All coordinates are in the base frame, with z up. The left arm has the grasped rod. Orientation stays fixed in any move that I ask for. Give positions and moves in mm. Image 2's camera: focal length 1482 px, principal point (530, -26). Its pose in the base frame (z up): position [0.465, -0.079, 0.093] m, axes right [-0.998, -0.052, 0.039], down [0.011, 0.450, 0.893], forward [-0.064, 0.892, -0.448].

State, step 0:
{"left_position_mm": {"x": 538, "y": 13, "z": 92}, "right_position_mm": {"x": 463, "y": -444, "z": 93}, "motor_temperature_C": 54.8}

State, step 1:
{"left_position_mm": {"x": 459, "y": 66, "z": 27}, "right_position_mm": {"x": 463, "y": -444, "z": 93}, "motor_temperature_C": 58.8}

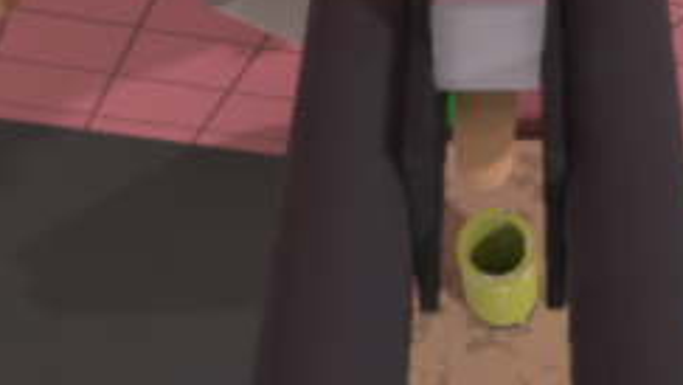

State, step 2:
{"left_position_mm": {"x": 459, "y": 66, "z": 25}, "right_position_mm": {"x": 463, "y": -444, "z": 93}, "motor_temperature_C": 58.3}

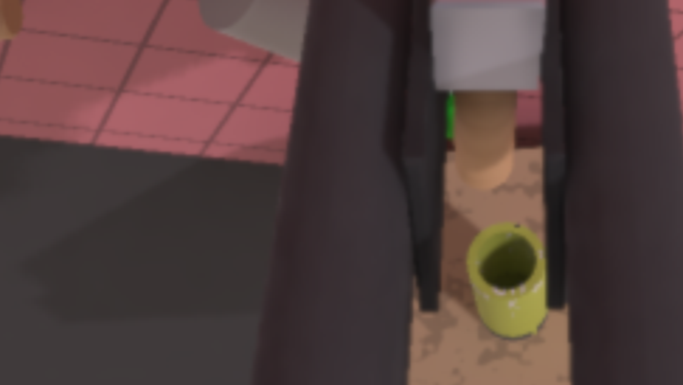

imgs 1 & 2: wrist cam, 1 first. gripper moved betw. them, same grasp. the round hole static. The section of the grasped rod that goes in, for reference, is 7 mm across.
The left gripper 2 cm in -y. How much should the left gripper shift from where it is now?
{"x": 0, "y": -20, "z": 0}
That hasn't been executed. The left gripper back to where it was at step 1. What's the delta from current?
{"x": 0, "y": 0, "z": 2}
